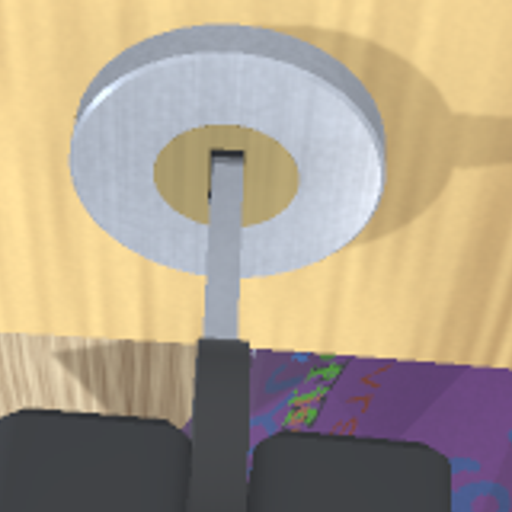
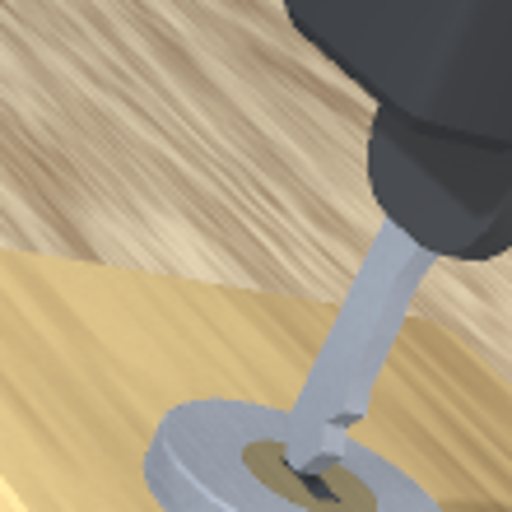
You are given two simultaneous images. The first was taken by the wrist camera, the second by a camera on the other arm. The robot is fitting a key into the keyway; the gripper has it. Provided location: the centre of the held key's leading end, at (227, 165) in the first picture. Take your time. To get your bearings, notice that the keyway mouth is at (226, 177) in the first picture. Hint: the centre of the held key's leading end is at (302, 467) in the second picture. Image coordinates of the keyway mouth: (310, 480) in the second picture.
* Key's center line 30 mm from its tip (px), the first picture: (214, 476)
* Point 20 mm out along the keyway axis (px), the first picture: (207, 370)
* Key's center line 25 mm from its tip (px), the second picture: (433, 200)
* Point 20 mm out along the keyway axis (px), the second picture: (409, 266)
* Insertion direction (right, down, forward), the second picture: [-0.40, 0.83, 0.39]
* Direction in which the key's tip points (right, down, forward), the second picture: [-0.43, 0.83, 0.36]
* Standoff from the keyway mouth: 0.2 mm
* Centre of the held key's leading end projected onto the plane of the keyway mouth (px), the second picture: (301, 469)
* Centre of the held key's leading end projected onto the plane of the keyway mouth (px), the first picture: (227, 163)
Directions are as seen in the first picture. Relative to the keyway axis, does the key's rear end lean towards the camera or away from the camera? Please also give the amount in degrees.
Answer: 0 degrees
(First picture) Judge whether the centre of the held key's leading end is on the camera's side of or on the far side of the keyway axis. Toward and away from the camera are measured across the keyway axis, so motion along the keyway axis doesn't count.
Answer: Camera's side
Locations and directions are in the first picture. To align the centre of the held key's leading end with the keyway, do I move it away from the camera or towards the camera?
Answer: Away
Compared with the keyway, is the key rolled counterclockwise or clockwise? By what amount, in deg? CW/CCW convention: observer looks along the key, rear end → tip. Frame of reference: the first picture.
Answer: Clockwise, 2 degrees
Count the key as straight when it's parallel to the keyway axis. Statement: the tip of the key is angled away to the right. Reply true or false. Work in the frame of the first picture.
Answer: false
